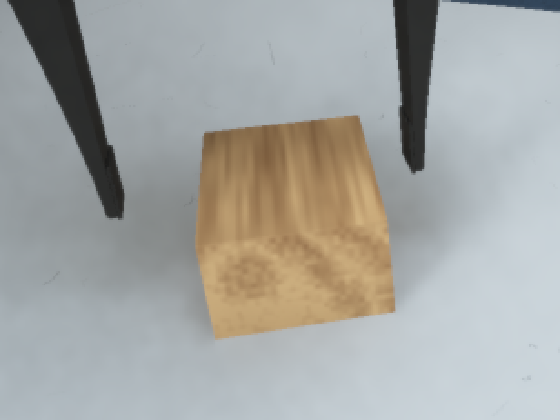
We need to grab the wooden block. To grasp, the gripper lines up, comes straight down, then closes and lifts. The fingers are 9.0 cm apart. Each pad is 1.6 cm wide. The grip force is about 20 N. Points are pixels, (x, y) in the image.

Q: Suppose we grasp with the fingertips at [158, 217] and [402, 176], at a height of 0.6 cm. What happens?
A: It's held firmly, and lifts cleanly.
